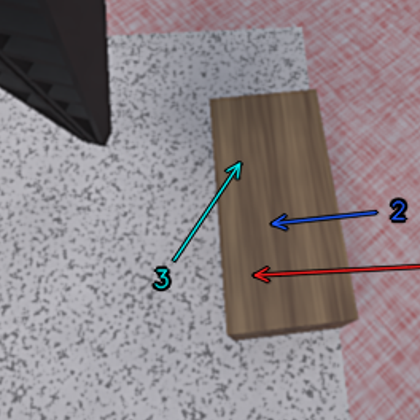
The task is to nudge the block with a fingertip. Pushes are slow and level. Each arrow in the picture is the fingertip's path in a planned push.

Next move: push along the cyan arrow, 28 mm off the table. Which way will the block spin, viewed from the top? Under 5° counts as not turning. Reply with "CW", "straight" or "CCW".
CW
